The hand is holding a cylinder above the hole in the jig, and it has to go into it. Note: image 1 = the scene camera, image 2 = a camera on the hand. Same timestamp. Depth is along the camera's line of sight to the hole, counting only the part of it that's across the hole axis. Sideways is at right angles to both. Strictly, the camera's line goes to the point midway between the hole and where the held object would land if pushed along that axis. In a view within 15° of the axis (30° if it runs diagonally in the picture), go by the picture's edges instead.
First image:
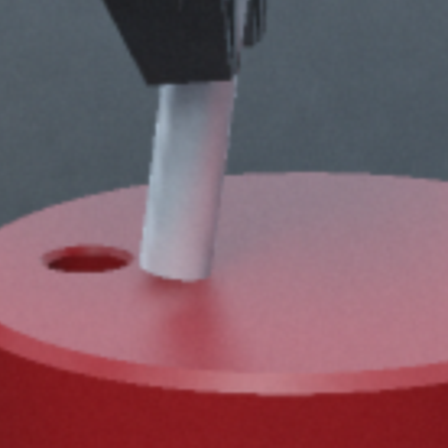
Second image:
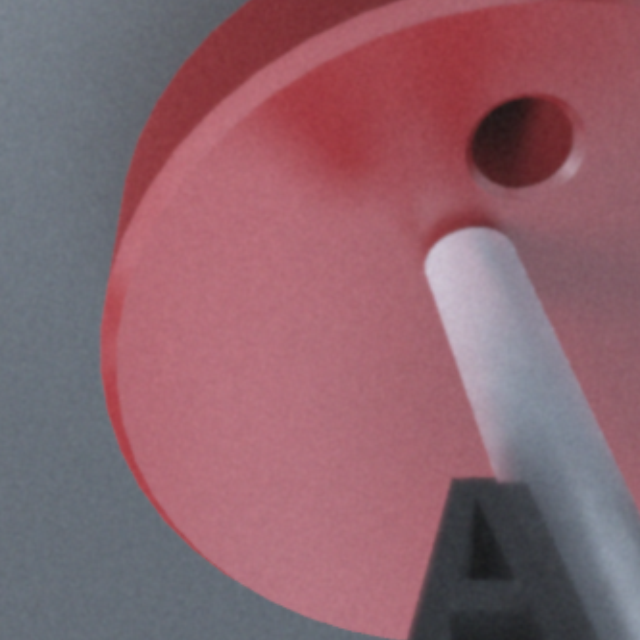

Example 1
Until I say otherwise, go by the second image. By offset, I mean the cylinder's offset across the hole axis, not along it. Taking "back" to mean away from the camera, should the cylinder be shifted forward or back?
forward

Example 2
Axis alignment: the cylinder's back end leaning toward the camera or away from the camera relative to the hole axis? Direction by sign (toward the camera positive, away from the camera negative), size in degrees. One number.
-8.8

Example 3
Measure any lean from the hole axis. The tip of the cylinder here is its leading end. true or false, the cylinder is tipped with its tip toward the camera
true

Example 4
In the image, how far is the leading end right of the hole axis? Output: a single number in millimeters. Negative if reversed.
-10
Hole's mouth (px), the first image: (87, 259)
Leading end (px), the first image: (175, 268)
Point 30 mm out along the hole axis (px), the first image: (73, 26)
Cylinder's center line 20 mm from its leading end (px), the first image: (195, 115)
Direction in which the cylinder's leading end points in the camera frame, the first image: [-0.21, 0.90, 0.39]
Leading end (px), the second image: (469, 261)
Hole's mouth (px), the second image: (525, 147)
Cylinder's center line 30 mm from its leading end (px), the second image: (598, 578)
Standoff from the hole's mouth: 1 mm
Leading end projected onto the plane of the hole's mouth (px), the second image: (467, 256)
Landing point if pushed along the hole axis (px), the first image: (175, 274)
